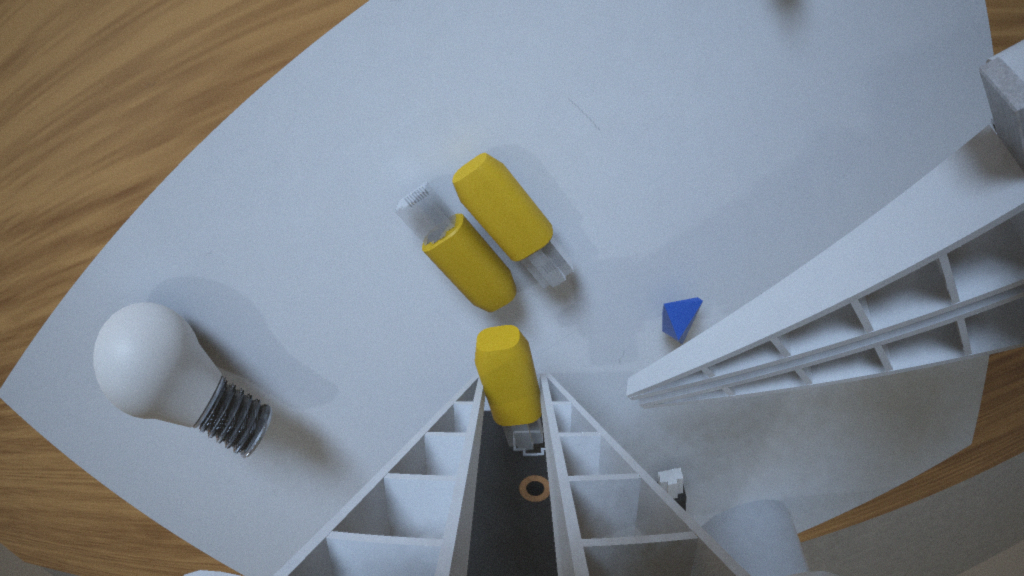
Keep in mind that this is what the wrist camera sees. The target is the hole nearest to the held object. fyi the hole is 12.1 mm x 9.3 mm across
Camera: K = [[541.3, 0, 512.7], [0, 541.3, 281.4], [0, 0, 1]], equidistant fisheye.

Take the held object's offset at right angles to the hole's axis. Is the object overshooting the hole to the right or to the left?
left

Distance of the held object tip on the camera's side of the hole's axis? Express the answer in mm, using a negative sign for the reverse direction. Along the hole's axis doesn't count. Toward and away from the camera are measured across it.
3

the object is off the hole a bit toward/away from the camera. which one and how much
toward, 3 mm

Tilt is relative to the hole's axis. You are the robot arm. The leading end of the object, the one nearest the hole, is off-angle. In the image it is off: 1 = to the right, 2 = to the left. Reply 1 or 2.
1
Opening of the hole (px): (532, 440)
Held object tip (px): (526, 437)
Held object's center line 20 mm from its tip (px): (515, 400)
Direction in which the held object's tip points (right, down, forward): [0.19, 0.79, 0.58]
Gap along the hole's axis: 5 mm
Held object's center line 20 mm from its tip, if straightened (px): (527, 399)
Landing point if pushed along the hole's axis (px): (525, 446)
